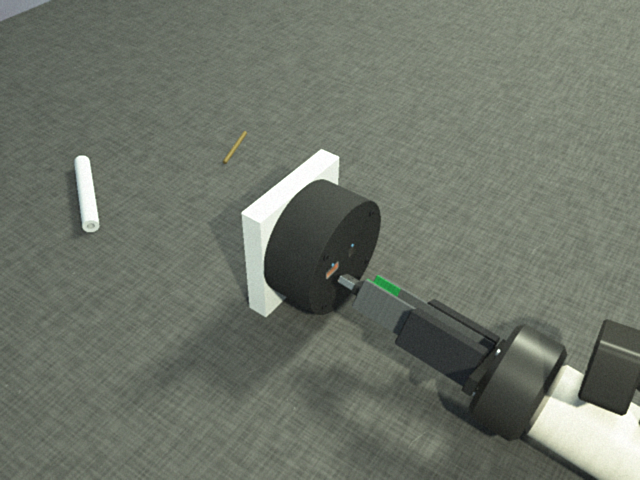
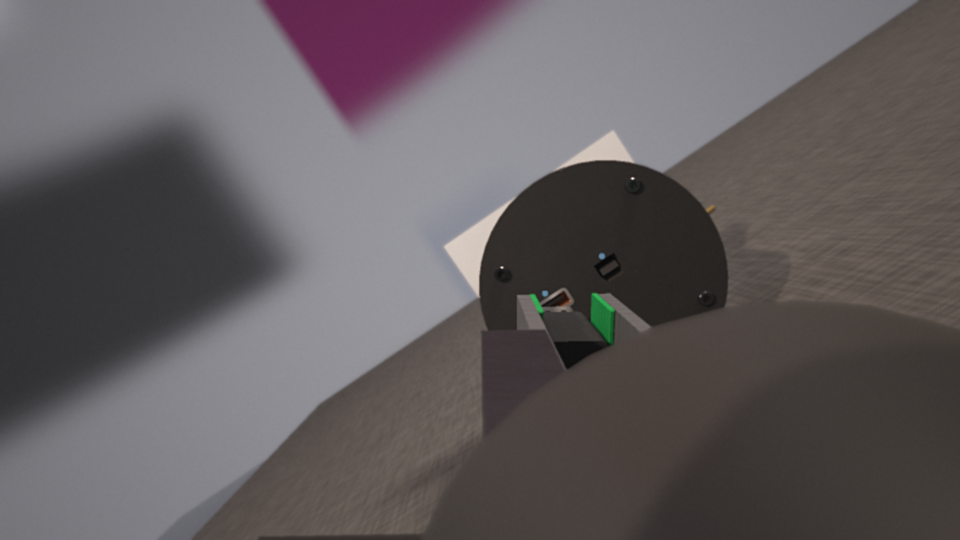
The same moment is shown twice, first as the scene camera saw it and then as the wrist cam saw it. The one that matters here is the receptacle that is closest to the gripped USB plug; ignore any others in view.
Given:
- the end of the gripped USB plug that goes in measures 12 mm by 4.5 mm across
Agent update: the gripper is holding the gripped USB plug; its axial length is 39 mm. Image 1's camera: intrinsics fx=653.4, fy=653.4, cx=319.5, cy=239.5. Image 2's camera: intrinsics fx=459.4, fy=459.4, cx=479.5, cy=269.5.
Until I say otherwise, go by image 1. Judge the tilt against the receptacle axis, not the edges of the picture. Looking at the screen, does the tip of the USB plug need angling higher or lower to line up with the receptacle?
Lower
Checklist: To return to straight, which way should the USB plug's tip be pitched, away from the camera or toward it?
The tip should be pitched 4° away from the camera.
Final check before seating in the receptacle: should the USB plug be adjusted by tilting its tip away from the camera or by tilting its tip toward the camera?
It should be adjusted by tilting its tip 4° away from the camera.
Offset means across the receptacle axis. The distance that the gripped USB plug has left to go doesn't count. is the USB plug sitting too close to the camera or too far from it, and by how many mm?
too close to the camera, 1.0 mm
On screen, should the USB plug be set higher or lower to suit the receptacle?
higher
